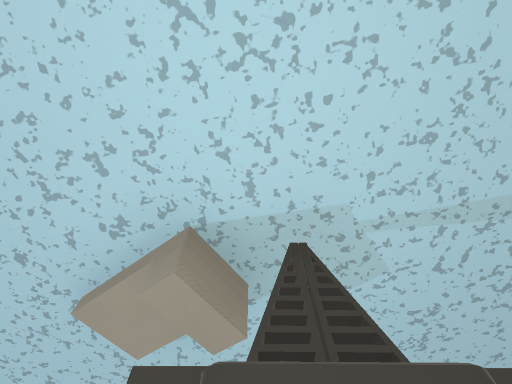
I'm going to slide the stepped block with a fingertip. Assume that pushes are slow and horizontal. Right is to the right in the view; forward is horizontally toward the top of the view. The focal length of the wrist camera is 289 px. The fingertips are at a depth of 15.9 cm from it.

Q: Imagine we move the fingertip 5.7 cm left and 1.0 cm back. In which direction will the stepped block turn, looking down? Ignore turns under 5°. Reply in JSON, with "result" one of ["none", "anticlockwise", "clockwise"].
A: {"result": "anticlockwise"}
